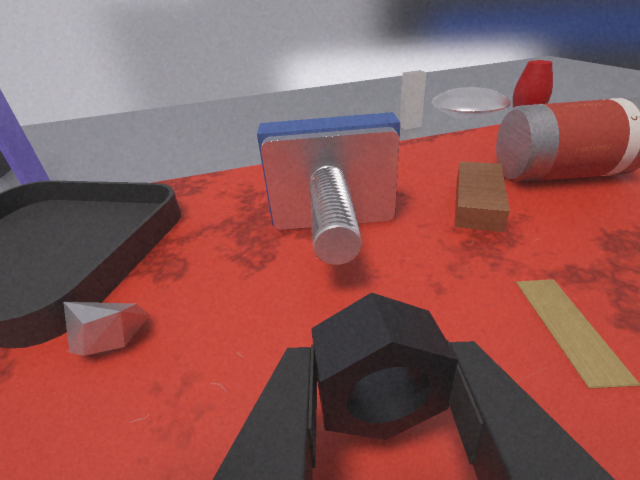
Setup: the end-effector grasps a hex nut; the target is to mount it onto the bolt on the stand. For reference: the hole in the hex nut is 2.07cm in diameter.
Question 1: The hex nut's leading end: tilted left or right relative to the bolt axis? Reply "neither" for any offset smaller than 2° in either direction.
Left

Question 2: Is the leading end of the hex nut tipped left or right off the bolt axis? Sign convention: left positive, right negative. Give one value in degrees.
6

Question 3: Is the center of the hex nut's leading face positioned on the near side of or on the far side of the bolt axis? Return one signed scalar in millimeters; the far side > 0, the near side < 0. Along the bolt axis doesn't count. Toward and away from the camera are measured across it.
-0.4

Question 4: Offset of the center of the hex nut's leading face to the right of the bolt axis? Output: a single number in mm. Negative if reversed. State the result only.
5.2

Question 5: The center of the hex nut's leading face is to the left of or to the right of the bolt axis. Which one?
Right
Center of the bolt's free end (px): x=337, y=246
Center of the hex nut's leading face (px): x=370, y=343
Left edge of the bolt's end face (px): x=314, y=250
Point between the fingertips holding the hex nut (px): x=378, y=361
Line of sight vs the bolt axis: 36°
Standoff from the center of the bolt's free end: 48.1 mm
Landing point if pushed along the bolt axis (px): x=350, y=243
